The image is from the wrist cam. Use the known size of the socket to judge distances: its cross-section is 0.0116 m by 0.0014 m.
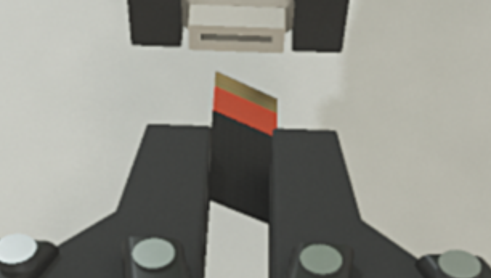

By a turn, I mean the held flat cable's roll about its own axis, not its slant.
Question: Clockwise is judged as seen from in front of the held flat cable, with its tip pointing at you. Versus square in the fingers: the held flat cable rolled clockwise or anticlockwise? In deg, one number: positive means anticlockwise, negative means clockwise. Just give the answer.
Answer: 26
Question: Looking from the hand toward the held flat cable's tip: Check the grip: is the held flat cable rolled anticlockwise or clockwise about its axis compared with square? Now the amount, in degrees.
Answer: clockwise, 26°
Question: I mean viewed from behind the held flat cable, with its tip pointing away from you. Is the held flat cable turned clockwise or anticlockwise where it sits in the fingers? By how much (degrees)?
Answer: clockwise, 26°
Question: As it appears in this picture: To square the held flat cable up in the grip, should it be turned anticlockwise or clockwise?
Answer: anticlockwise
